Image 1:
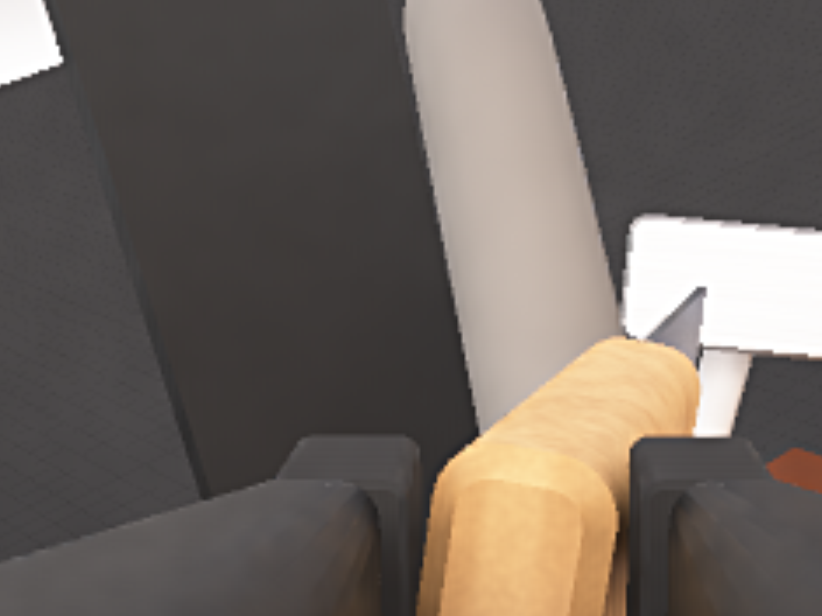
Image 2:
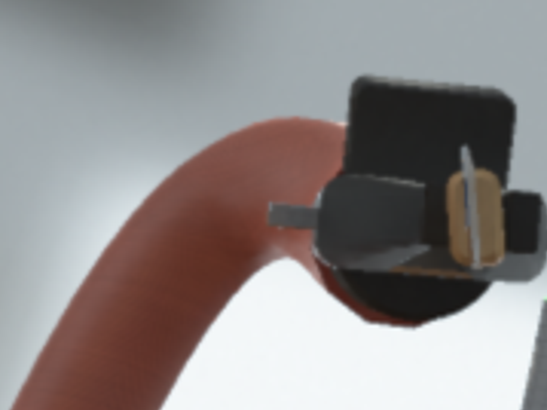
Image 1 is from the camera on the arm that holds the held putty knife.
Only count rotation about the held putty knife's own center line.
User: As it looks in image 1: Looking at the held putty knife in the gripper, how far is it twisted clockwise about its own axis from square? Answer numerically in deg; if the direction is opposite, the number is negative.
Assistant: 9
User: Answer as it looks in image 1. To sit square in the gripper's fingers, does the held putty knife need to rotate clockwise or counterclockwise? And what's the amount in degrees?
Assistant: counterclockwise, 9°
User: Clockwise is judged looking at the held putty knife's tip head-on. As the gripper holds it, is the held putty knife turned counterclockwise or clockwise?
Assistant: counterclockwise
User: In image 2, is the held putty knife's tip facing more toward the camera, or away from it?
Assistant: toward
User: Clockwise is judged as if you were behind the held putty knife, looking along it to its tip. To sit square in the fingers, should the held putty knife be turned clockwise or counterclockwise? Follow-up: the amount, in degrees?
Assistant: counterclockwise, 9°
